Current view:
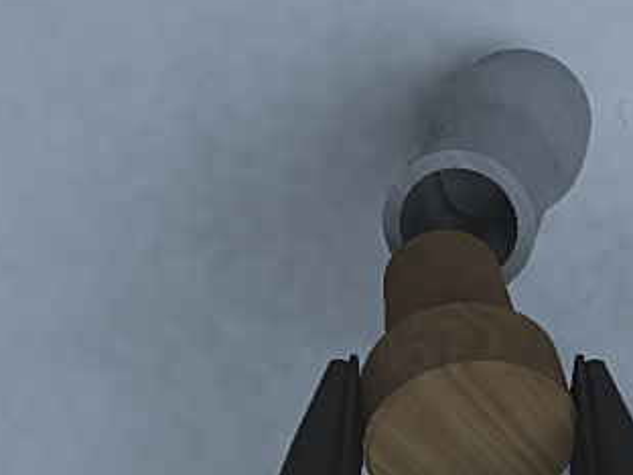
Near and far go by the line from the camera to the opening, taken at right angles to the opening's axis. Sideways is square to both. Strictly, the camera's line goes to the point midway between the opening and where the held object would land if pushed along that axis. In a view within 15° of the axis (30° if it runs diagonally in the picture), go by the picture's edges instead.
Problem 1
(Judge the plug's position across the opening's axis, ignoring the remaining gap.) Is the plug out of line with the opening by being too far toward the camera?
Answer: No
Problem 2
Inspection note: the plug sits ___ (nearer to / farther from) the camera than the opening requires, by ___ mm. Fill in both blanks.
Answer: Farther from, 5.2 mm
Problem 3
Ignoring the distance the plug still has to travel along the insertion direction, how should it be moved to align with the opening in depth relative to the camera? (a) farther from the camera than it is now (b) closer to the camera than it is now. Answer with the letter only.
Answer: b
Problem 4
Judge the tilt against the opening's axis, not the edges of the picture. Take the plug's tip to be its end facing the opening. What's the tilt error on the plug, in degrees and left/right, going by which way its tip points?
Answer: 22° left
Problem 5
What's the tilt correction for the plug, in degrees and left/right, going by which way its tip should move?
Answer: 22° right
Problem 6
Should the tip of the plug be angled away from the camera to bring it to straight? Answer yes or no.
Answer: yes
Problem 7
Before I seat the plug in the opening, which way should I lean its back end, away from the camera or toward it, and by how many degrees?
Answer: Toward the camera, by 6 degrees.
